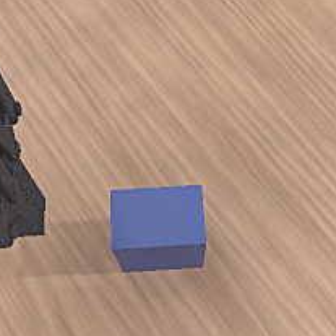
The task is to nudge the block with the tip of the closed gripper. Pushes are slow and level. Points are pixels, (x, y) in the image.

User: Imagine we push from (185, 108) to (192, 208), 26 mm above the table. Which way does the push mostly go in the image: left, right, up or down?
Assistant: down

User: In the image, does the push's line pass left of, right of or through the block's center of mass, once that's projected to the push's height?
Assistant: Right of it

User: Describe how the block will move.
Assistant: It slides, and turns clockwise by about 20° (seen from above).
